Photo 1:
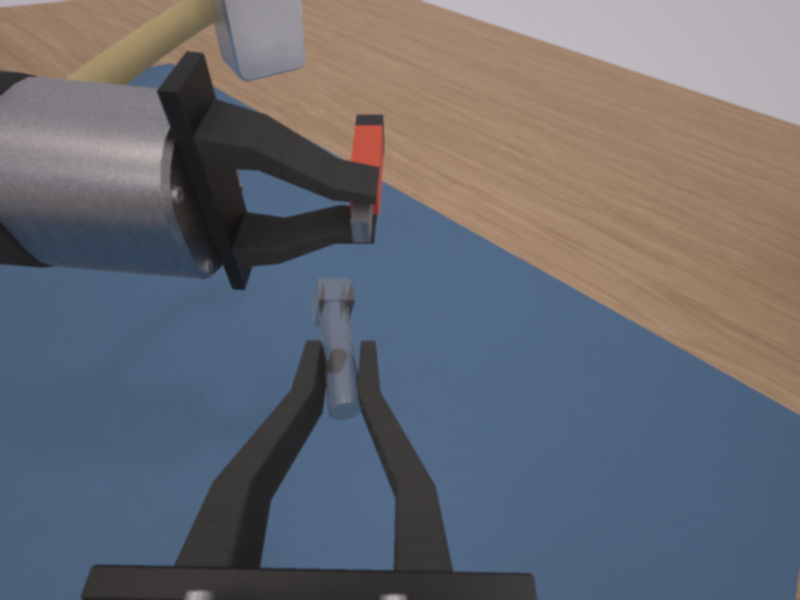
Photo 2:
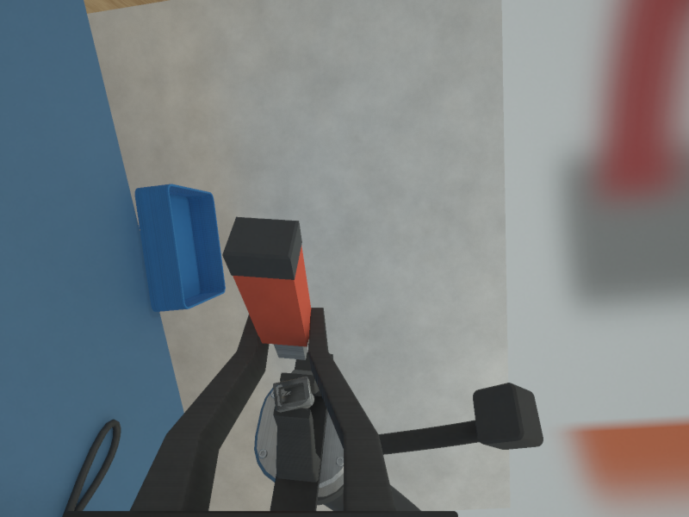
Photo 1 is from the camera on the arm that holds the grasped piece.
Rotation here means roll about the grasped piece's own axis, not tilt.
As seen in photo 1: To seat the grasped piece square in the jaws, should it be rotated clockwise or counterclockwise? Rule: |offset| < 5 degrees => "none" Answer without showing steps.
Counterclockwise

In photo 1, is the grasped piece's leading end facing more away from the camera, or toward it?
Away

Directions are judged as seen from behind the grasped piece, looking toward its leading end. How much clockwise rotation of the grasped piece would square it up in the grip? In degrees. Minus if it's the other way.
-17

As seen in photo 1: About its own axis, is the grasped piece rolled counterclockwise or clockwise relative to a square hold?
Clockwise
